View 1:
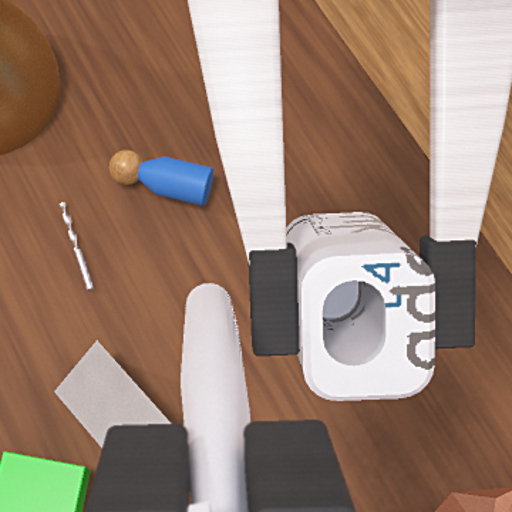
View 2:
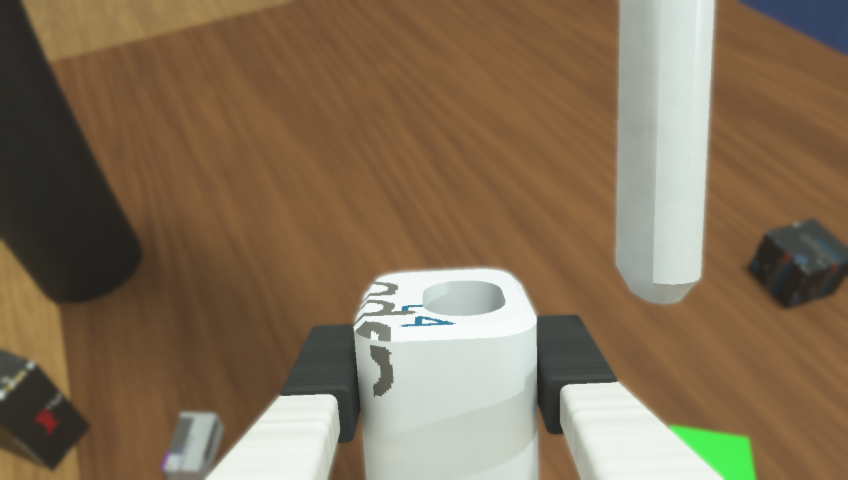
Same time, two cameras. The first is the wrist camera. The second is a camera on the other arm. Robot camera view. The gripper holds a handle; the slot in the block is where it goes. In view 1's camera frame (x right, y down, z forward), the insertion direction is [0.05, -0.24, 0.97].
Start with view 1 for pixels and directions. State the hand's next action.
Turn the handle 12° clockwise, as seen from its tail end. Shift the handle 27.8 mm right and 10.5 mm away from the camera. Then slide it straight in.
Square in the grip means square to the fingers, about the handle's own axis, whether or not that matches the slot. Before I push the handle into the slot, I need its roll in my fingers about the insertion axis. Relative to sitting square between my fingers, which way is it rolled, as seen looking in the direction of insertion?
Counterclockwise
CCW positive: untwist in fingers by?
-12°
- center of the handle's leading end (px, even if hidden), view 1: [212, 313]
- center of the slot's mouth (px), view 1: [354, 323]
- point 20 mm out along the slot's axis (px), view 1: [371, 355]
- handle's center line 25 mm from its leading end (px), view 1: [213, 349]
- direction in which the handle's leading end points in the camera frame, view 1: [0.04, -0.21, 0.98]
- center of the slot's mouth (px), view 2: [463, 296]
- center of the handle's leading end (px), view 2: [655, 294]
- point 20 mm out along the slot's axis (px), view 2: [458, 173]
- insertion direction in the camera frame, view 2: [0.05, 0.97, 0.22]
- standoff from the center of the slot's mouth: 0.2 mm
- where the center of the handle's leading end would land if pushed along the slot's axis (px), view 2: [655, 295]
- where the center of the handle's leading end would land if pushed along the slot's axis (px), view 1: [212, 312]
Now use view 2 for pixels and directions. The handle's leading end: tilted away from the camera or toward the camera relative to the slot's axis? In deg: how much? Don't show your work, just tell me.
1° away
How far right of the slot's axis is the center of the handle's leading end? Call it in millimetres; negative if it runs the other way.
29.7
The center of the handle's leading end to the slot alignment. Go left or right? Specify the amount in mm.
29.7 mm left
